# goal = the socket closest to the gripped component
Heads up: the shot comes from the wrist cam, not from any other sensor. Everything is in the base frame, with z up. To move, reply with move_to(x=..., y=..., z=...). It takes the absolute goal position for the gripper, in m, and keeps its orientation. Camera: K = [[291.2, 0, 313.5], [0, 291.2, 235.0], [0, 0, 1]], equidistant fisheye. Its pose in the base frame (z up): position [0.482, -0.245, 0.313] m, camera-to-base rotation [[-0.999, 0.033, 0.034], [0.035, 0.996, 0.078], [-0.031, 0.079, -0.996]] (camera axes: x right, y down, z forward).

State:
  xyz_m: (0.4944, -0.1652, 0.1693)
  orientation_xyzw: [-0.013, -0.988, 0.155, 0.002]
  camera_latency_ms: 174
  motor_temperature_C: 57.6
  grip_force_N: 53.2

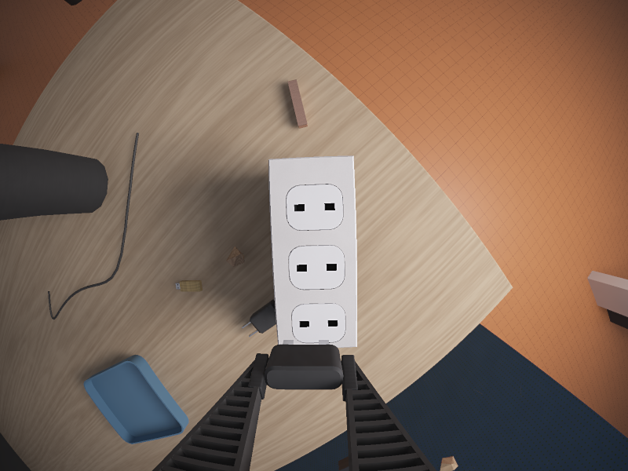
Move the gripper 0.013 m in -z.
move_to(x=0.4944, y=-0.1652, z=0.1563)

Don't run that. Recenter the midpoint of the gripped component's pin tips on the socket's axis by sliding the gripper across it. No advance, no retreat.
move_to(x=0.4874, y=-0.1612, z=0.1693)
